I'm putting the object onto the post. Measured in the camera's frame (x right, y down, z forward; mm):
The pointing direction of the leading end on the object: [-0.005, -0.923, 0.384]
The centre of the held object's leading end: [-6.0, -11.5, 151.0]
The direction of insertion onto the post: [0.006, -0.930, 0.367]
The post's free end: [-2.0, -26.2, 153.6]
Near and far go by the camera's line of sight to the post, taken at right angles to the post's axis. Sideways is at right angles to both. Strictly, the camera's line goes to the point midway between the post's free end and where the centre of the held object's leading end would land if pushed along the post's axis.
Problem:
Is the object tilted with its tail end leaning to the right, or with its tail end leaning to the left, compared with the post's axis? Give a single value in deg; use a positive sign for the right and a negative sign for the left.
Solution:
1

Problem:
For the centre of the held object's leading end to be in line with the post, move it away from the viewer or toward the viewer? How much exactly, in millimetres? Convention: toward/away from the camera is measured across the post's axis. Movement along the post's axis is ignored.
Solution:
toward, 3 mm

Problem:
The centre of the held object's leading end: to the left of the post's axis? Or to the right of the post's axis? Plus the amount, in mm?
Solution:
left, 4 mm

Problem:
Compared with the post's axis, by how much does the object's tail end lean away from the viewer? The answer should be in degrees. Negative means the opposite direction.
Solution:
-1
